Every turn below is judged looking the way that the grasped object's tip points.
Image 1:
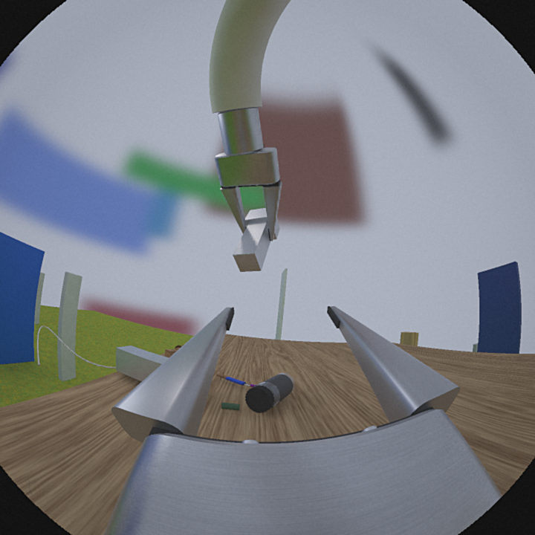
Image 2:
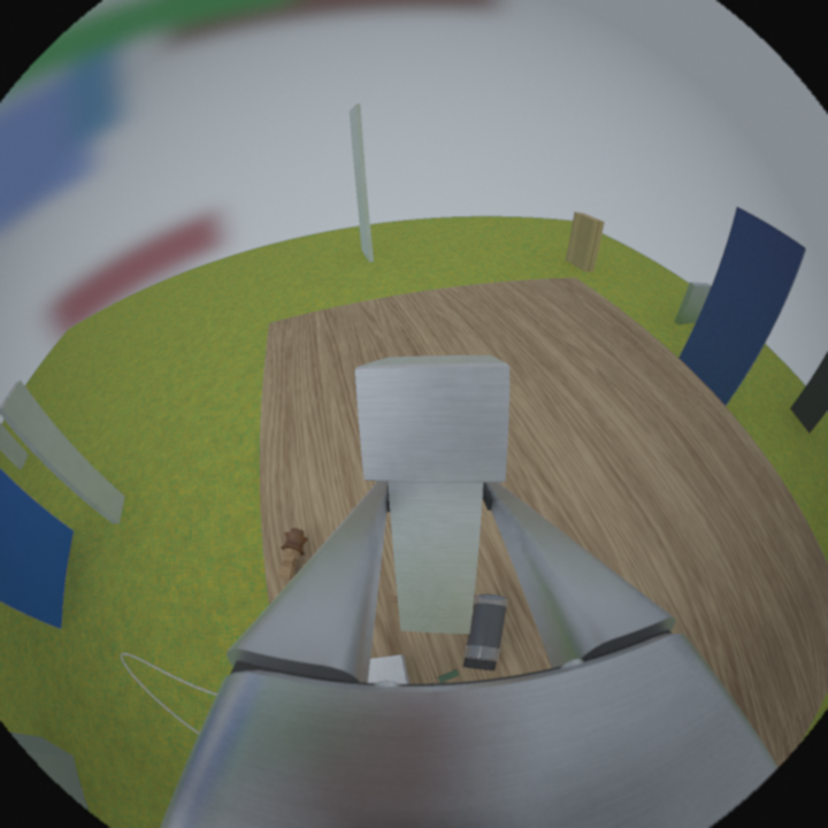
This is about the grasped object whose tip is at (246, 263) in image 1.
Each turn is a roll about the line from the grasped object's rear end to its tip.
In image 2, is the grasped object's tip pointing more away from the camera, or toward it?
Away
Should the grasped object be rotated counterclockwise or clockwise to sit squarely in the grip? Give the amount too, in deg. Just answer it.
Counterclockwise, 8°
